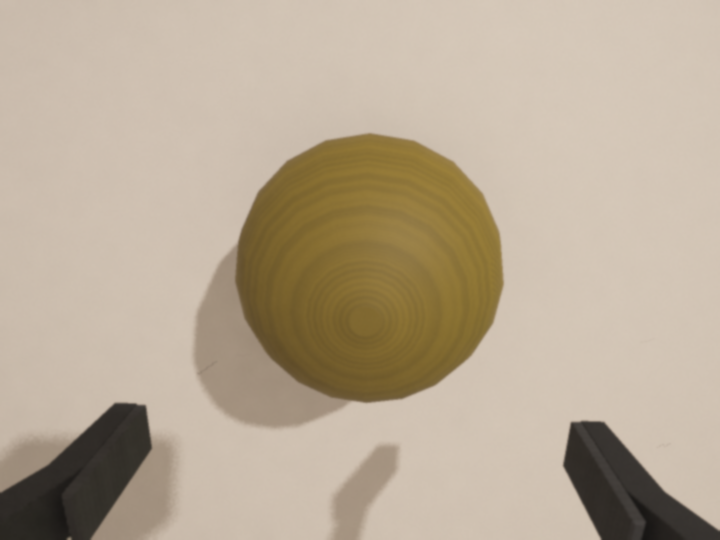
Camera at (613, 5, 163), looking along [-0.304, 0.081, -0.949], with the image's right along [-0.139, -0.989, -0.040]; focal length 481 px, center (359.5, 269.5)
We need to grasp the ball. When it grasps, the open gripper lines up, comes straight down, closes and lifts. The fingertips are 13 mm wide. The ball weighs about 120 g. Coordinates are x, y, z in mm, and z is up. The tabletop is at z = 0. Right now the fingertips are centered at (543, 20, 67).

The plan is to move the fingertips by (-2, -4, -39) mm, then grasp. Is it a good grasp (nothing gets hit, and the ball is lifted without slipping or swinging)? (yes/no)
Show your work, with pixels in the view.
Open fingertips: (218, 355) and (531, 366)
Their height above the table: 29 mm
Way in: clear.
The fingers overlap it by 31 mm from their tips.
They meet a corner or a slope.
That's too steep for friction to hold.
Answer: no

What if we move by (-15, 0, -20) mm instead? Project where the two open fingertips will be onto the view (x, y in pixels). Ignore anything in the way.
(195, 427) and (540, 441)

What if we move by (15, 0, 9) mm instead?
(112, 390) and (580, 408)

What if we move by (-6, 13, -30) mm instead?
(160, 385) and (485, 398)

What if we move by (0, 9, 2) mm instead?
(111, 434) and (529, 451)
